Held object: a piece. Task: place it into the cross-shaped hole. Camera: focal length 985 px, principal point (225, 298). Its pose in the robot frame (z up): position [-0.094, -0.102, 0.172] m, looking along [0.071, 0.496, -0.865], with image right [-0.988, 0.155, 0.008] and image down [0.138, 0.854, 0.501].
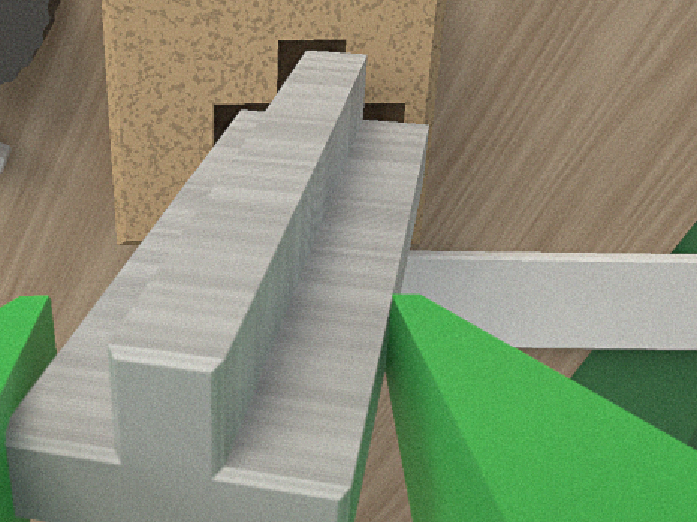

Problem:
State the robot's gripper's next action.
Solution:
Tilt the piece's back end 14° to the right and 5° further from the camera, pivoting on its tip. Move the piece 3 mm to the left and 1 mm nearer to the camera. Then push it straight in.

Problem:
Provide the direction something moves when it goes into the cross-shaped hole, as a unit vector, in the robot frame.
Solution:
[0.00, 0.00, -1.00]

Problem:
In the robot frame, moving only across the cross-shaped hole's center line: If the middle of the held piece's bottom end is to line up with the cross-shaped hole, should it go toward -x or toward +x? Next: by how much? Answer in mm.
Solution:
+x, 3 mm

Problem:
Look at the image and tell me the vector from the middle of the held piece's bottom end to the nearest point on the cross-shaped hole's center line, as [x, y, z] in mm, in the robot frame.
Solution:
[3.5, -0.7, 0.0]

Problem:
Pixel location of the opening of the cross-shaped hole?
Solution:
(308, 134)

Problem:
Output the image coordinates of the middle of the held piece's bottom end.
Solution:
(332, 143)

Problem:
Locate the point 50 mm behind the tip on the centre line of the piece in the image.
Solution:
(265, 291)

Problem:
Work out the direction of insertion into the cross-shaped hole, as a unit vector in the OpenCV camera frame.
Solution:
[-0.01, -0.50, 0.87]

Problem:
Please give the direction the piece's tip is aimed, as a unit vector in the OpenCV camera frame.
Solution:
[0.24, -0.47, 0.85]

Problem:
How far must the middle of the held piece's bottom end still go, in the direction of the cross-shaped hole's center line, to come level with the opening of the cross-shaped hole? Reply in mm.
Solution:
4 mm

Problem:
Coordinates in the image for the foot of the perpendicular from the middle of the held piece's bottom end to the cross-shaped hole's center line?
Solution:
(310, 142)

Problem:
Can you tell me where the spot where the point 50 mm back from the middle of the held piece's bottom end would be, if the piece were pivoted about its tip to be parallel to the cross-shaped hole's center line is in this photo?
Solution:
(377, 305)

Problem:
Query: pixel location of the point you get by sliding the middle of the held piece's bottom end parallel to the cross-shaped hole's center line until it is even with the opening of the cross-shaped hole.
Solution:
(330, 135)
